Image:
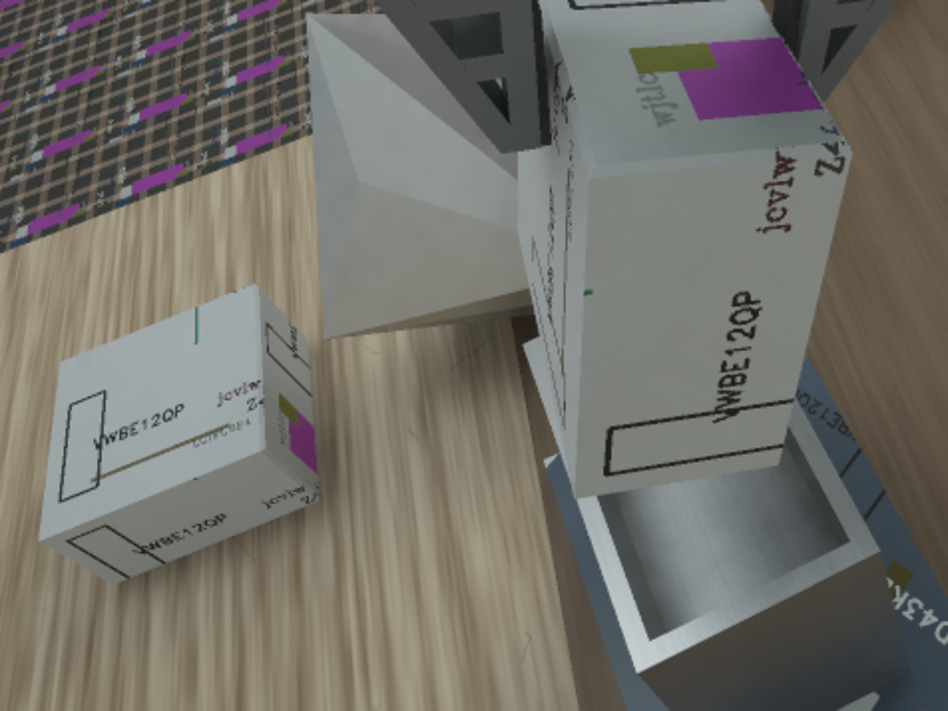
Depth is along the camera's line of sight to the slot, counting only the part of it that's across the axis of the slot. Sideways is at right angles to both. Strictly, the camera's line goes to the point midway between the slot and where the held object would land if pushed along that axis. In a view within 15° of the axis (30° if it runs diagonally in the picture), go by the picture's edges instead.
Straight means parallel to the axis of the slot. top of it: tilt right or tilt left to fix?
left
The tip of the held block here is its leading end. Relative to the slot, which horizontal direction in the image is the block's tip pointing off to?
Left
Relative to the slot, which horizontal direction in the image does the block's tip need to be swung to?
Right
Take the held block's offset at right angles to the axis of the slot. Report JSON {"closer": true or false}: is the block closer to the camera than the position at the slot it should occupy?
{"closer": false}
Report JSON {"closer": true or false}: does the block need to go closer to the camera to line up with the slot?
{"closer": true}
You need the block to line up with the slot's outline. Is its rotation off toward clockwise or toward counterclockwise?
It's off toward clockwise.
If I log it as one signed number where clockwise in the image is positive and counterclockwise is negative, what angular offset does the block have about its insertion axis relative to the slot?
6°
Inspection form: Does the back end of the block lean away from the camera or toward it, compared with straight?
The back end leans 2° away from the camera.
